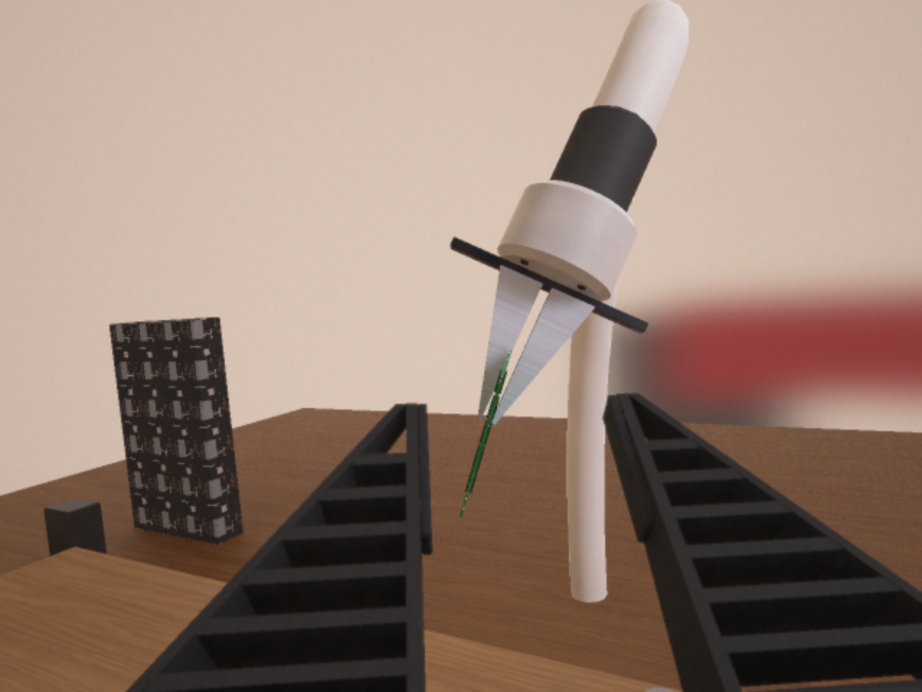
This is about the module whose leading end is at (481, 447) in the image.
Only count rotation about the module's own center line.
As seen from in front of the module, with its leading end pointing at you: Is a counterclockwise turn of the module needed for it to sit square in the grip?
no
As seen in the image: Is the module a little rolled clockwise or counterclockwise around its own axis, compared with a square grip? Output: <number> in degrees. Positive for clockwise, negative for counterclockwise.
-8
